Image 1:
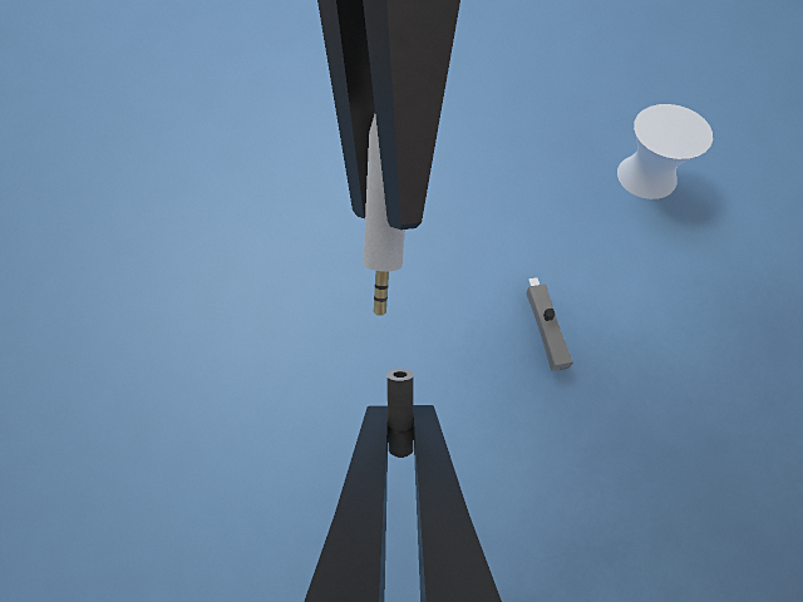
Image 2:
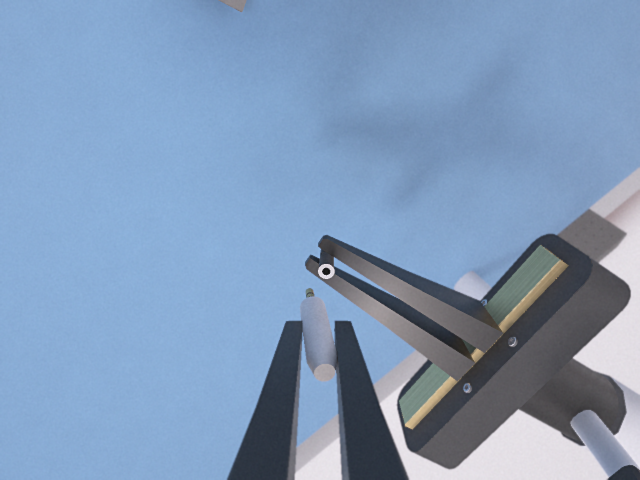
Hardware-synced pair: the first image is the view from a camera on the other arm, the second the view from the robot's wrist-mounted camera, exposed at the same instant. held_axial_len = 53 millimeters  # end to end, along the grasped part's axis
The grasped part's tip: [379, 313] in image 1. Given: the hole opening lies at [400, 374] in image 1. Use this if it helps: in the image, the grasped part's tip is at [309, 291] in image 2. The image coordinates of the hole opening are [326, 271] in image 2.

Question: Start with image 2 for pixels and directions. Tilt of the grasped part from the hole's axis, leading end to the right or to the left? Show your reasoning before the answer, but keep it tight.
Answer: Leading end at [309, 291]
50 mm back along its center line: [323, 366]
If it were straight, that would be at [299, 367]
The difference has a component of 23.8 px to the right
At about 3.24 px/mm, that's 23.8 / 3.24 = 7.3 mm
Its rear end leans asin(7.3 / 50) = 8° that way, so its leading end points to the left
Answer: left
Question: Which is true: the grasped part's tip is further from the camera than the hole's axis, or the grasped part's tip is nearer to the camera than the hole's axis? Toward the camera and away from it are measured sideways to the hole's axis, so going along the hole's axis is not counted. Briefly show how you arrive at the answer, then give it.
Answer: Image 2: leading end at [309, 291], hole at [326, 271]
Image 1: leading end at [379, 313], hole at [400, 374]
Let g be the gap along the axis, d the offset away from image 2's camera, and s the offset to the right in image 2
s ≈ -6.6 mm
In image 2 it looks 8.7 mm out along the axis: 0.42 g + 0.91 d + 0.04 s = 8.7
In image 1 it looks 16.3 mm out along the axis: 0.91 g - 0.2 d - 0.38 s = 16.3
Solving: g = 15.7 mm, d = 2.6 mm
Answer: further
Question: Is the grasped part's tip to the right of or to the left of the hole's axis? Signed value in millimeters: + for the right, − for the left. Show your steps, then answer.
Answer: Leading end at [309, 291], hole at [326, 271]
Gap along the axis ≈ 15.8 mm
Pushed straight in, it lands at [311, 275]
Its miss has a component of 14.4 px to the left
Scale that way ≈ 2.18 px/mm
Offset = 14.4 / 2.18 = 6.6 mm
Answer: -6.6
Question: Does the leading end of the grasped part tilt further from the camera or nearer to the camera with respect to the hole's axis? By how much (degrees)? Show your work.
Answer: Leading end at [309, 291]
50 mm back along its center line: [323, 366]
If it were straight, that would be at [299, 367]
The difference has a component of 2.0 px nearer to the camera
At about 2.67 px/mm, that's 2.0 / 2.67 = 0.7 mm
Its rear end leans asin(0.7 / 50) = 1° that way, so its leading end points further from the camera
Answer: 1° further
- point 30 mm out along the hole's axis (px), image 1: [399, 265]
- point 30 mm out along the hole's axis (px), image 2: [324, 304]
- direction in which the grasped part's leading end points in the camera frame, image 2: [-0.11, -0.35, 0.93]
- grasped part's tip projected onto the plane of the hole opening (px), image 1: [380, 367]
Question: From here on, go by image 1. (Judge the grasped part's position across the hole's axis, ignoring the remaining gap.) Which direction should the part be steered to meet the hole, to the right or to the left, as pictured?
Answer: It should be steered to the right.
